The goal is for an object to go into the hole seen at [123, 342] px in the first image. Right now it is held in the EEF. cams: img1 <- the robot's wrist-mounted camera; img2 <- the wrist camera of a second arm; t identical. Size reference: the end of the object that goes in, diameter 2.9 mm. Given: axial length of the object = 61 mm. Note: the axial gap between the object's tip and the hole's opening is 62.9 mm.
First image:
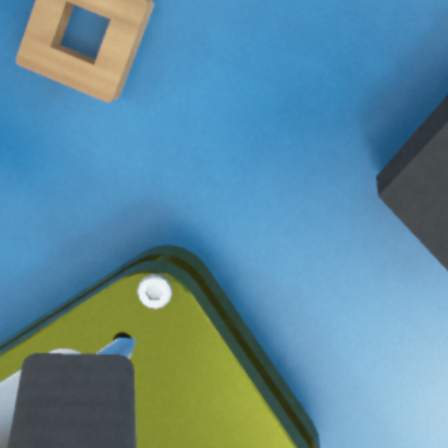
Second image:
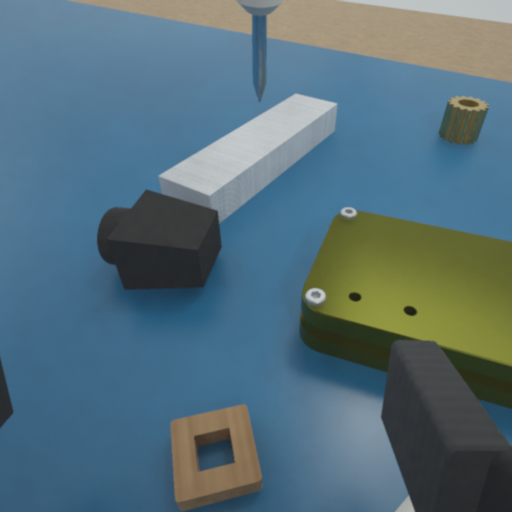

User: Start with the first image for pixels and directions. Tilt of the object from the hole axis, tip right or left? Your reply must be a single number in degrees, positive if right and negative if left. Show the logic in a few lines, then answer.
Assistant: Tip at [134, 340]
10 mm back along its center line: [103, 362]
If it were straight, that would be at [115, 370]
The difference has a component of 12.0 px left
At about 8.27 px/mm, that's 12.0 / 8.27 = 1.5 mm
Its tail end leans asin(1.5 / 10) = 9° that way, so its tip points right
Answer: 9
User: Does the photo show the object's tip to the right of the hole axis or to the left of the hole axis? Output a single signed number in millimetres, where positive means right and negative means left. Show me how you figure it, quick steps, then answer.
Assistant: Tip at [134, 340], hole at [123, 342]
Gap along the axis ≈ 62.9 mm
Pushed straight in, it lands at [206, 223]
Its miss has a component of 82.8 px right
Scale that way ≈ 5.08 px/mm
Offset = 82.8 / 5.08 = 16.3 mm
Answer: 16.3
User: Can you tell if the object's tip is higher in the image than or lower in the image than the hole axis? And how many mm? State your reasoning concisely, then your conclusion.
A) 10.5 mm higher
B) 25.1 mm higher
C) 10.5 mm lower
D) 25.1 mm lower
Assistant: Tip at [134, 340], hole at [123, 342]
Gap along the axis ≈ 62.9 mm
Pushed straight in, it lands at [206, 223]
Its miss has a component of 123.9 px toward the top of the picture
Scale that way ≈ 4.94 px/mm
Offset = 123.9 / 4.94 = 25.1 mm
Answer: B
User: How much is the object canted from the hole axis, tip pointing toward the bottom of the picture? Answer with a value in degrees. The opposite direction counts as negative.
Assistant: 4
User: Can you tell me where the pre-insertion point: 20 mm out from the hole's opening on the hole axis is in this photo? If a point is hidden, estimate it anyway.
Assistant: [97, 381]
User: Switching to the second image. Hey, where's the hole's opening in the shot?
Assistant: [355, 296]
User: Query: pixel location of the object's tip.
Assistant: [259, 101]
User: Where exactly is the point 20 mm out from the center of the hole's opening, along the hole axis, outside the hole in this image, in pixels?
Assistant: [364, 249]
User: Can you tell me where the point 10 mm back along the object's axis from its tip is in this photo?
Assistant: [259, 54]
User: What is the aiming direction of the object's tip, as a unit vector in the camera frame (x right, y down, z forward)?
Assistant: [-0.04, 0.61, 0.79]
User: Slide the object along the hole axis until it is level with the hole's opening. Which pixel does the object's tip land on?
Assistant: [263, 298]
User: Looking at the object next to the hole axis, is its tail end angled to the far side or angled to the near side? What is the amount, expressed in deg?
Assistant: Near side, 9°
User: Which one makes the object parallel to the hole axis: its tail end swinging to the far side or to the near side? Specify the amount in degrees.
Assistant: Far side, 9°
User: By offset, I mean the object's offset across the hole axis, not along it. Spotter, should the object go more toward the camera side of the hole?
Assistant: No
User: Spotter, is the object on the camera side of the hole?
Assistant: Yes
